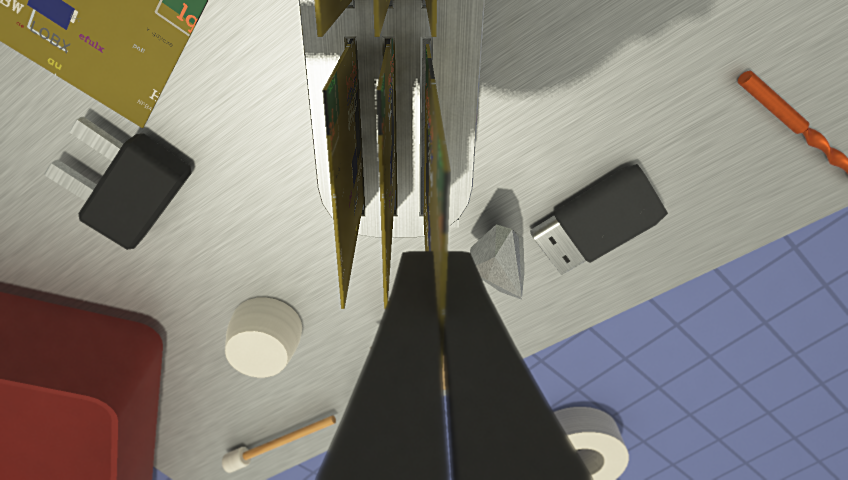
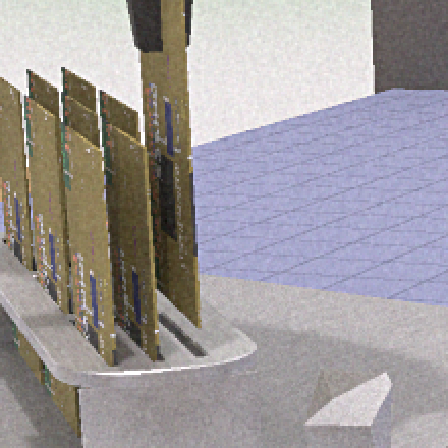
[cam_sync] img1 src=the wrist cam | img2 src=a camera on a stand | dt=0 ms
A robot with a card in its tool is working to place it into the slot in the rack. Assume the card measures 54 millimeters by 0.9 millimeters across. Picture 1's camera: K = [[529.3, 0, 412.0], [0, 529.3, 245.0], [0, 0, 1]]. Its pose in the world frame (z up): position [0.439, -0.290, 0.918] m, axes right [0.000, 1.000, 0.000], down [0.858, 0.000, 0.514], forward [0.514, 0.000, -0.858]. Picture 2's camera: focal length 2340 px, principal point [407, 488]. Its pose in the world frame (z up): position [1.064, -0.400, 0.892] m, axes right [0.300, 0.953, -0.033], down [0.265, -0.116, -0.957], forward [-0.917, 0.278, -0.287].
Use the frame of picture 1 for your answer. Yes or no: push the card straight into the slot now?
No. Shift the card 1 mm farther from the camera. Then guide it straight in.
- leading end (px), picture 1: [426, 140]
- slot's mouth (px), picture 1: [425, 134]
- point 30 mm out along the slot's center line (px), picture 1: [428, 173]
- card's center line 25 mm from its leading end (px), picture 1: [428, 174]
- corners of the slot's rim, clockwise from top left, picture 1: [422, 38], [431, 38], [428, 215], [420, 215]
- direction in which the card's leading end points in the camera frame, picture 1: [-0.01, -0.52, 0.85]
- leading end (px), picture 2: [176, 306]
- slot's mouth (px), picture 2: [178, 333]
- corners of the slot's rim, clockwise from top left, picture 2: [151, 312], [161, 311], [207, 355], [197, 356]
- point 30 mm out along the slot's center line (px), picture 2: [171, 215]
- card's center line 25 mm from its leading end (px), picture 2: [170, 208]
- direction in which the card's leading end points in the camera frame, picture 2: [0.03, 0.96, 0.29]
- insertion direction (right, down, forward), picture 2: [0.03, 0.96, 0.29]
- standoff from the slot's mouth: 7 mm
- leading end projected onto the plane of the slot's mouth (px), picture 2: [178, 332]
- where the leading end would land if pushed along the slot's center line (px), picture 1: [425, 132]
